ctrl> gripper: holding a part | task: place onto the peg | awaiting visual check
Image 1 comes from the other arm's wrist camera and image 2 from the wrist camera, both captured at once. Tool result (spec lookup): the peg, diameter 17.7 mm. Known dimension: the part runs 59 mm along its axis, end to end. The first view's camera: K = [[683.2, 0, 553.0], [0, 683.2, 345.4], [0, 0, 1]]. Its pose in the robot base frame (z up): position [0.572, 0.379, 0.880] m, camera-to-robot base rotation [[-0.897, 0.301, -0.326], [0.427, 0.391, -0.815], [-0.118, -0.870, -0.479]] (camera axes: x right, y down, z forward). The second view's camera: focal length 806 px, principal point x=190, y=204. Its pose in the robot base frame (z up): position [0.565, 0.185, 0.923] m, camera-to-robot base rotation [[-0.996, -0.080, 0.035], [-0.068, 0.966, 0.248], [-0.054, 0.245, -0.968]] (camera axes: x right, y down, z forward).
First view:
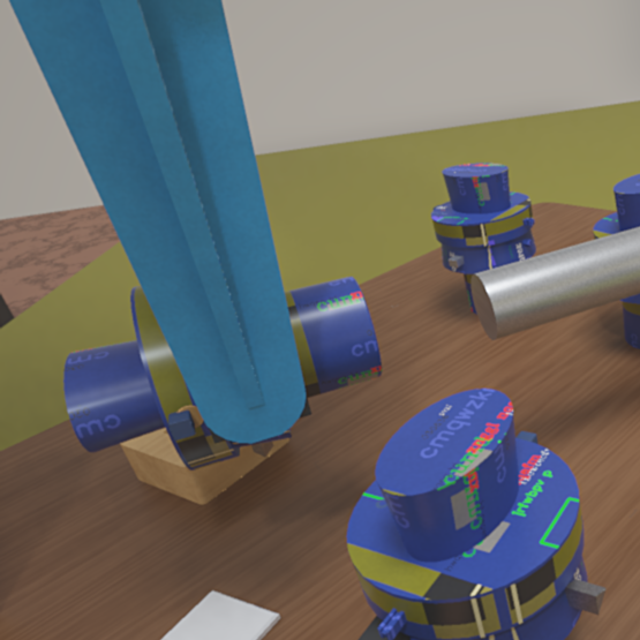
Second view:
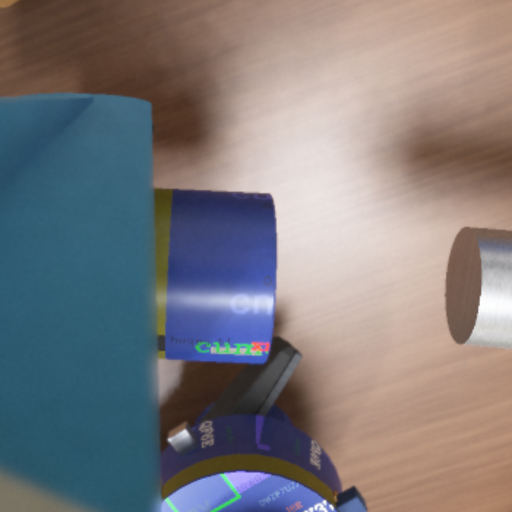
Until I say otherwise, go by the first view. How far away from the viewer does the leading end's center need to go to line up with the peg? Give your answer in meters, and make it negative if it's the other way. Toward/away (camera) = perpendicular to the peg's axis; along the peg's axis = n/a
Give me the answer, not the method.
0.0017

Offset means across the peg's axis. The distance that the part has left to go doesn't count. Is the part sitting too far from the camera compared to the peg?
No

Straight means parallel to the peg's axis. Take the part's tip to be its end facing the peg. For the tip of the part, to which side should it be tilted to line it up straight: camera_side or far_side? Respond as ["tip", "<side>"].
["tip", "camera_side"]

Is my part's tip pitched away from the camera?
Yes.

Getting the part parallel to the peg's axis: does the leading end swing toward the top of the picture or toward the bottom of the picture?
Up
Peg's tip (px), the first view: x=483, y=307
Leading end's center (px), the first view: x=366, y=326
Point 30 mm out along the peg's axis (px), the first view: x=368, y=342
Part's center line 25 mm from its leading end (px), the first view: x=256, y=355
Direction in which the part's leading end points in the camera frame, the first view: [0.89, -0.27, 0.37]
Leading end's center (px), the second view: x=267, y=277
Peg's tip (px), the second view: x=462, y=285
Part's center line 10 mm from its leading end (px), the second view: x=199, y=274
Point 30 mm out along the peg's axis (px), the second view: x=263, y=268
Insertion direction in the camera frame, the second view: [1.00, 0.08, -0.04]
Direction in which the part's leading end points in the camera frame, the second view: [1.00, 0.05, 0.00]
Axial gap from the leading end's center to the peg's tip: 0.0296 m
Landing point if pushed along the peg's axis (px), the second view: x=469, y=294
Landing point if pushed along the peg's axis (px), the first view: x=481, y=293

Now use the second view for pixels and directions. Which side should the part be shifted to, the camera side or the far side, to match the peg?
The far side, 3.9 mm.

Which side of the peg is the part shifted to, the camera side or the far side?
The camera side, 3.9 mm.

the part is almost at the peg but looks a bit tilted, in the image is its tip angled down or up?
its tip is angled up.

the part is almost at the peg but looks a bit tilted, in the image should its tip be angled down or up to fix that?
its tip should be angled down.
